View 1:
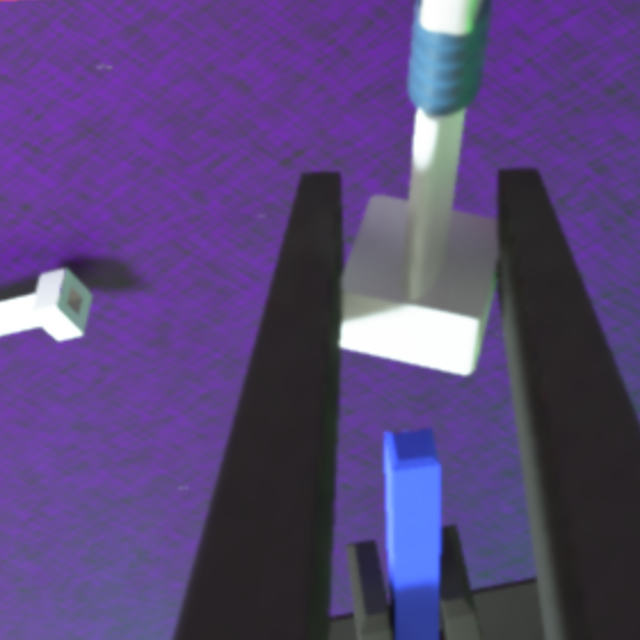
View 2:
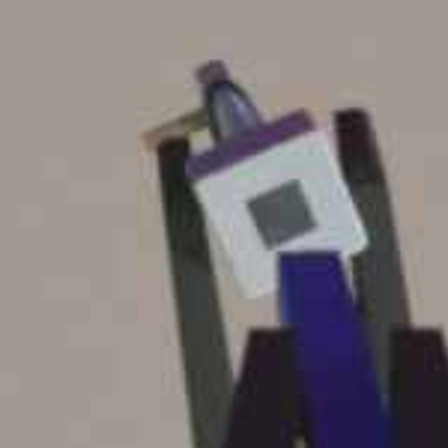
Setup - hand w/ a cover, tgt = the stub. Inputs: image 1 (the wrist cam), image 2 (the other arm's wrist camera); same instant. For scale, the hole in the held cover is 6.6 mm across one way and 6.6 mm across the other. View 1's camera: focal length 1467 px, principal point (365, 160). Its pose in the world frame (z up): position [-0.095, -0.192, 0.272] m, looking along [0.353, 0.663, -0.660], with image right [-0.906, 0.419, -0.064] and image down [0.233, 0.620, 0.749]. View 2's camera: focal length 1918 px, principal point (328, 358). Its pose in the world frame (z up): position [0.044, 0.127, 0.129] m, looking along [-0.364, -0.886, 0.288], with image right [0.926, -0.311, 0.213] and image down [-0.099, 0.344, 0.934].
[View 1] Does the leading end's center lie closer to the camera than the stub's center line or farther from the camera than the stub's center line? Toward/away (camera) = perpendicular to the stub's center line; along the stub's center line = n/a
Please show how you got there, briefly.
View 1: leading end at (418, 310), stub at (411, 445)
View 2: leading end at (281, 214), stub at (306, 276)
Let g be the gap along the axis, d the offset away from view 1's camera, and s the offset to the right in view 1
s ≈ 0.9 mm
In view 1 it looks 15.0 mm out along the axis: 0.64 g + 0.77 d = 15.0
In view 2 it looks 7.4 mm out along the axis: 0.4 g + 0.92 d + 0.05 s = 7.4
Solving: g = 29.0 mm, d = -4.6 mm
=> Closer
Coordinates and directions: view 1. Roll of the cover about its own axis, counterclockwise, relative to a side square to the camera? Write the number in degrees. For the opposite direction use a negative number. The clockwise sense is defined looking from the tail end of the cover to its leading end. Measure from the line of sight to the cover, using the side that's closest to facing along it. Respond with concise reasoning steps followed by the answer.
Across its leading end, its midline runs from (351, 295) to (485, 325)
Square to the camera, that would run from (349, 302) to (486, 319)
So it's rolled about 7° clockwise
=> -7
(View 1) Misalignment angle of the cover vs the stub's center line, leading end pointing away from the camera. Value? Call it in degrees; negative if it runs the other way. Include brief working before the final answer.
Leading end at (418, 310)
30 mm back along its center line: (442, 108)
If it were straight, that would be at (416, 98)
The difference has a component of 9.0 px closer to the camera
At about 6.01 px/mm, that's 9.0 / 6.01 = 1.5 mm
Its tail end leans asin(1.5 / 30) = 3° that way, so its leading end points farther from the camera
=> +3
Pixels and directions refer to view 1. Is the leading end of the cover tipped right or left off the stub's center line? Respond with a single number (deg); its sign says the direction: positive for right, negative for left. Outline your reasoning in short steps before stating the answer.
Leading end at (418, 310)
30 mm back along its center line: (442, 108)
If it were straight, that would be at (416, 98)
The difference has a component of 25.2 px right
At about 9.99 px/mm, that's 25.2 / 9.99 = 2.5 mm
Its tail end leans asin(2.5 / 30) = 5° that way, so its leading end points left
=> -5
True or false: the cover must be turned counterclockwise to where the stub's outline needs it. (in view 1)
True
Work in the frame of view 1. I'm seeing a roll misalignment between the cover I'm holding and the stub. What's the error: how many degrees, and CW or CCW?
21° CW
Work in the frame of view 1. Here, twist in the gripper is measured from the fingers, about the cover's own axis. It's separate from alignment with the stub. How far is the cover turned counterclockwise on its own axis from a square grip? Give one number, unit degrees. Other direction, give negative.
-14
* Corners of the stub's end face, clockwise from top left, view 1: (391, 433), (426, 429), (432, 456), (396, 461)
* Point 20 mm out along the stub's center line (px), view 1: (410, 336)
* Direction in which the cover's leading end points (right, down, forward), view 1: [-0.06, 0.74, 0.67]
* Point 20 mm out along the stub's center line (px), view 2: (289, 203)
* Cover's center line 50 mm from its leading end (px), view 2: (225, 105)
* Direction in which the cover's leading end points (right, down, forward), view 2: [0.18, 0.37, -0.91]
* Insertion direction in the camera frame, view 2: [0.10, 0.43, -0.90]
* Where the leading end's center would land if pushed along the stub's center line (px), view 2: (305, 320)
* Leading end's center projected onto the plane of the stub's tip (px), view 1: (419, 473)
